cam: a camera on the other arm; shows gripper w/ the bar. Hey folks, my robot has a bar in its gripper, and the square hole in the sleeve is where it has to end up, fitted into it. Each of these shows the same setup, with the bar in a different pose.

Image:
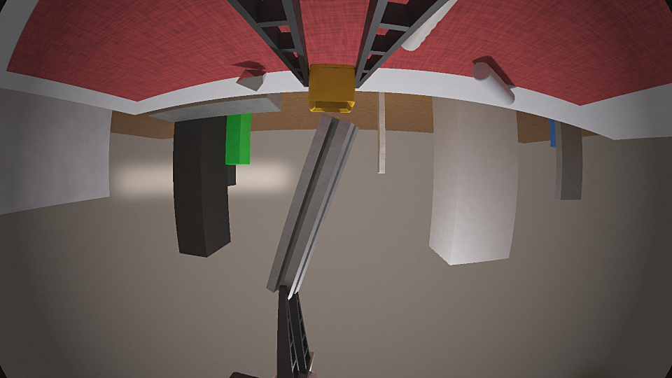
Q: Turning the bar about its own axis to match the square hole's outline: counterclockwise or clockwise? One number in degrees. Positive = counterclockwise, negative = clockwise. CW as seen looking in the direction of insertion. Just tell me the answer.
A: -22
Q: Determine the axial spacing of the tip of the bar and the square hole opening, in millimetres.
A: 7.3 mm

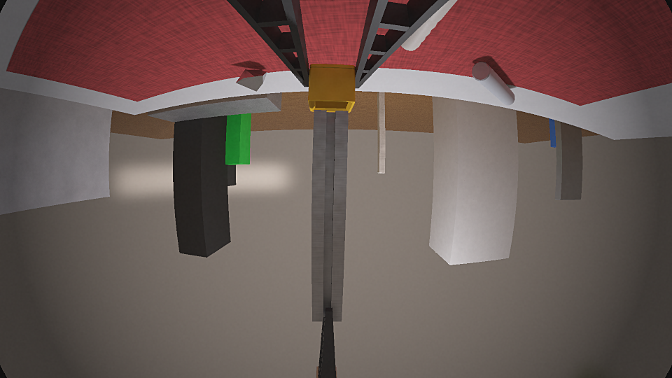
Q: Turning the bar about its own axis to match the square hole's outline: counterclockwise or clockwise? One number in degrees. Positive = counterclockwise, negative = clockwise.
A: 0
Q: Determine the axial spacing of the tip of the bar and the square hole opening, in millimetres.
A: 4.7 mm

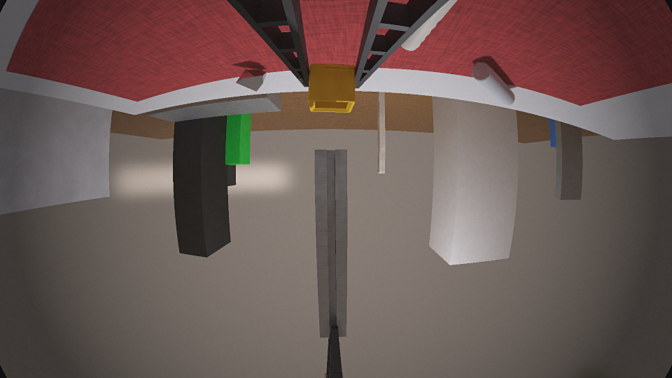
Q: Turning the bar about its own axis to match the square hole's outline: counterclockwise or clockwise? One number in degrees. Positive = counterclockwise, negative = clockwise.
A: +1
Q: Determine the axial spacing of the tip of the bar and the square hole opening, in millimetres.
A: 27.2 mm
